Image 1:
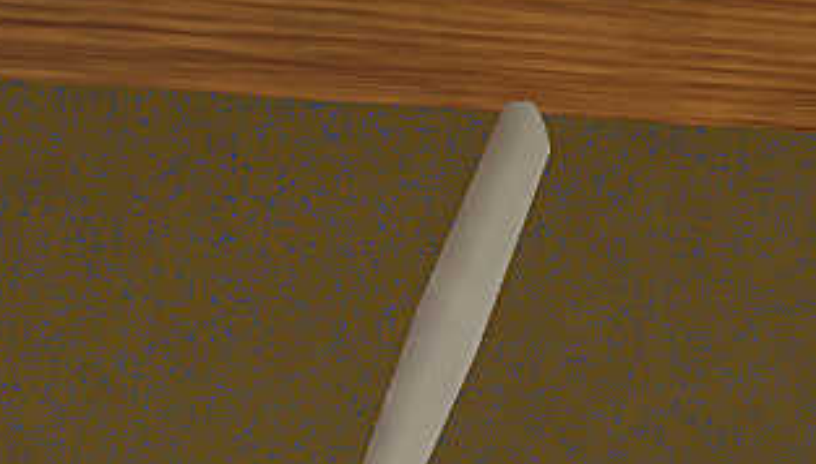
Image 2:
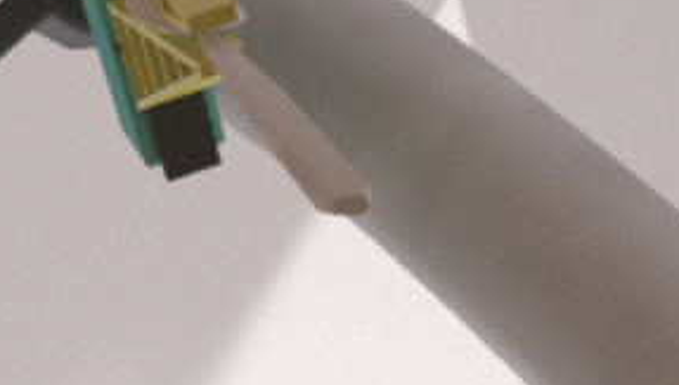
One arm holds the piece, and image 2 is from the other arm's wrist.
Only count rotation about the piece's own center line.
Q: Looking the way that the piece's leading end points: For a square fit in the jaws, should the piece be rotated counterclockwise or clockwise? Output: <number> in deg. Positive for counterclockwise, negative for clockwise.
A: -16.9

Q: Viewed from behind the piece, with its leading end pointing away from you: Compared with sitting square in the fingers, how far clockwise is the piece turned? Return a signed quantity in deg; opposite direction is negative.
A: -16.9

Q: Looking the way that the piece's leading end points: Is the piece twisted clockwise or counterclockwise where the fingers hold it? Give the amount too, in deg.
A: 16.9 degrees counterclockwise

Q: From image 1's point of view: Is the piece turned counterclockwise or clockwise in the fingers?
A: Counterclockwise
